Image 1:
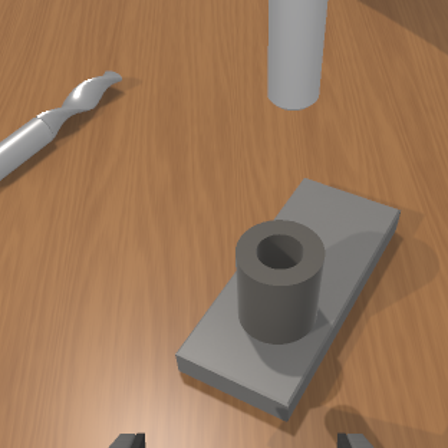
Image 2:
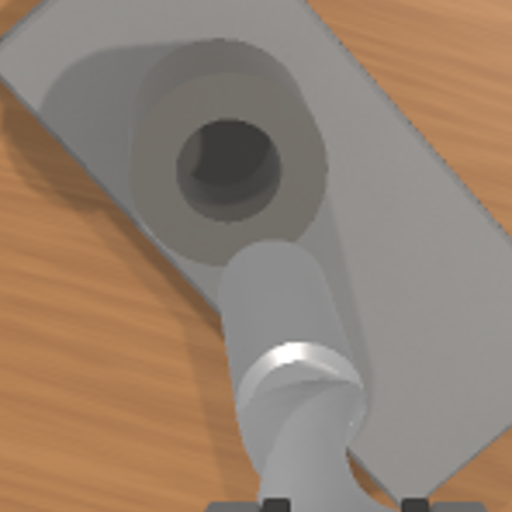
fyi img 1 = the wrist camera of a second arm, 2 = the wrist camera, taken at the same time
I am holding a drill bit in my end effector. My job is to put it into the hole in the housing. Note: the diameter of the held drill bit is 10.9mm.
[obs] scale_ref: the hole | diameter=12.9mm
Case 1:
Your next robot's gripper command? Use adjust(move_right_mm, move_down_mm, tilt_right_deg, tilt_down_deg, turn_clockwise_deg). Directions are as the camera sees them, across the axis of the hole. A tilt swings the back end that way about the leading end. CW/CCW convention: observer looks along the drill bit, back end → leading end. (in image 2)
adjust(-2.1, -2.4, 0, 0, 0)
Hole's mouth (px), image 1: (280, 251)
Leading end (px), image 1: (292, 98)
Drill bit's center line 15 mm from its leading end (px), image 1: (296, 27)
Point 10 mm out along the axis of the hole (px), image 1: (281, 224)
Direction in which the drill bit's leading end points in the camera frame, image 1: [0.02, 0.57, 0.82]
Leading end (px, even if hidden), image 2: (271, 289)
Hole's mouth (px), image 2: (228, 171)
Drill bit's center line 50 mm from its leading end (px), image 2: (317, 470)
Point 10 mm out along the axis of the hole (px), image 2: (233, 189)
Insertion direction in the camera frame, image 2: [-0.11, -0.24, 0.97]
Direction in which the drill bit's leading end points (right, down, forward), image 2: [-0.11, -0.24, 0.97]
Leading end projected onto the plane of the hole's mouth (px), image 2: (246, 190)
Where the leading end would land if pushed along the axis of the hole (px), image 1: (285, 243)
